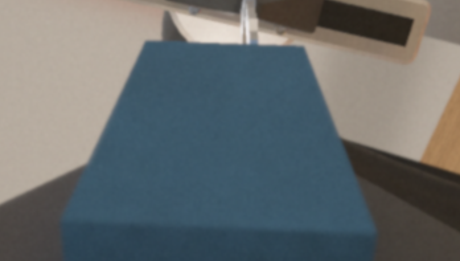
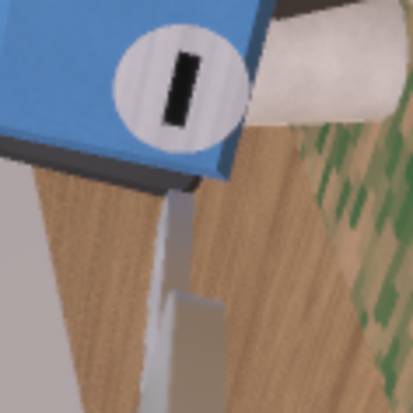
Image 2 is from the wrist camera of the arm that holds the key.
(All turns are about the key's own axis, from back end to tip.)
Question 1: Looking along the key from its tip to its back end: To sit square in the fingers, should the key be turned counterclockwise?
no
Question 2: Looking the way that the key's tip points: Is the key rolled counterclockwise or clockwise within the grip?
clockwise
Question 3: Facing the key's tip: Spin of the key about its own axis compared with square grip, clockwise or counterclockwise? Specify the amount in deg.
counterclockwise, 11°
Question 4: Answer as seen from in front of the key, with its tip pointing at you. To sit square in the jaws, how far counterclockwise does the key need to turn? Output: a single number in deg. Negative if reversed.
-11
